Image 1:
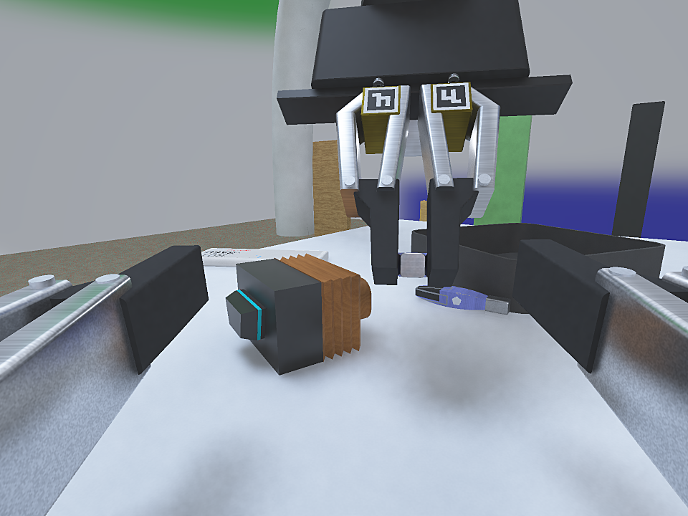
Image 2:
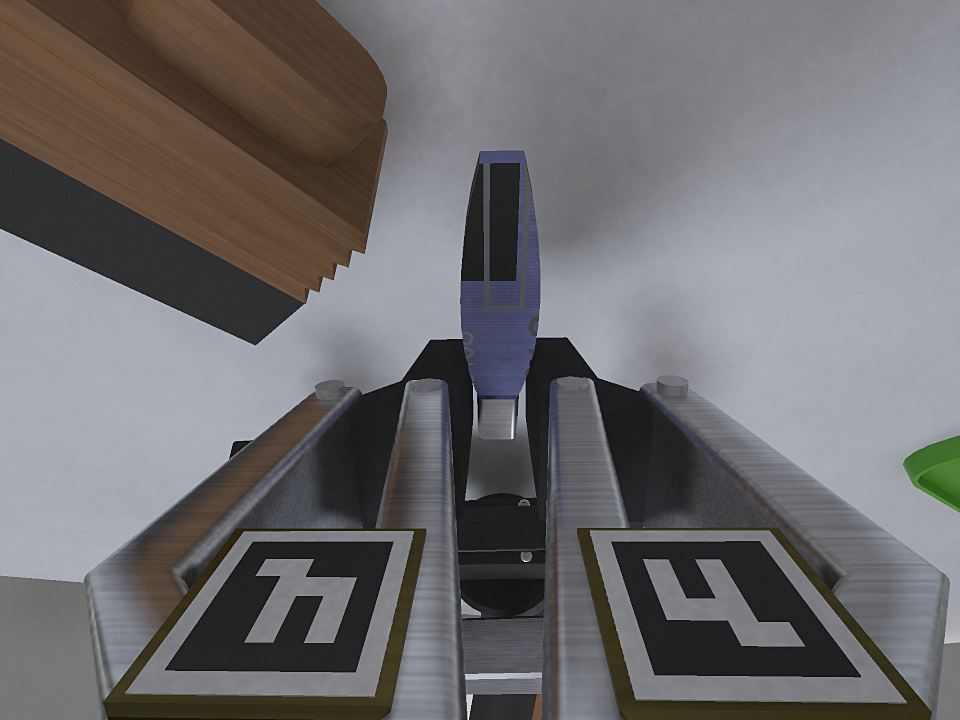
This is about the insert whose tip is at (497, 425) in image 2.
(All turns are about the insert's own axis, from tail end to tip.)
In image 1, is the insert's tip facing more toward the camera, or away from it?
Toward
